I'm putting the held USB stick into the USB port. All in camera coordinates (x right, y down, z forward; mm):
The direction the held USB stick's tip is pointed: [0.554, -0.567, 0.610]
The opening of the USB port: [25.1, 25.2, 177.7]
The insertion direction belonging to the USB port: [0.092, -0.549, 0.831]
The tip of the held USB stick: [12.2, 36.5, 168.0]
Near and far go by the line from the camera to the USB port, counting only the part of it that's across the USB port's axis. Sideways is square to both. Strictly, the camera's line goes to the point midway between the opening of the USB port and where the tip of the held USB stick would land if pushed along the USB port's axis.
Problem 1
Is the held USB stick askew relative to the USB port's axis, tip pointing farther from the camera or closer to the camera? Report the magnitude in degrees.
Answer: closer, 7°

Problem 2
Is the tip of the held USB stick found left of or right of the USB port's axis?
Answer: left

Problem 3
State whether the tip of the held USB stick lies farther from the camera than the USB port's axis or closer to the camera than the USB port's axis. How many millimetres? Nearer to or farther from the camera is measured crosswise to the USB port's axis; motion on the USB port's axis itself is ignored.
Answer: farther, 3.4 mm

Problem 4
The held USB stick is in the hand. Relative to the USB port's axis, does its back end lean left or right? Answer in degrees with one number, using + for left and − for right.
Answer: +29
